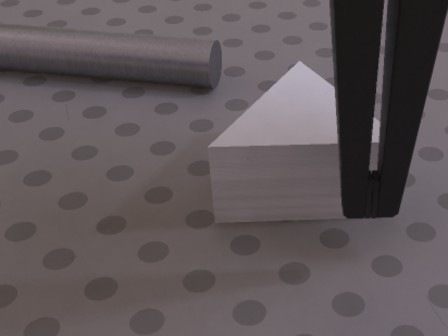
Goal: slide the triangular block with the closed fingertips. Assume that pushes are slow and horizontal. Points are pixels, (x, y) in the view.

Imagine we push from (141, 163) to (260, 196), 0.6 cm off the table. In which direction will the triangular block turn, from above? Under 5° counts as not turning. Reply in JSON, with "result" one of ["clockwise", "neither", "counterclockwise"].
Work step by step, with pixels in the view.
In the view, it goes mostly right.
The center of mass is at (304, 151). Projected to the push's height, it's at (304, 172).
The push's line passes below the center of mass.
Pushing right, below the center of mass, turns it counterclockwise.
Answer: {"result": "counterclockwise"}
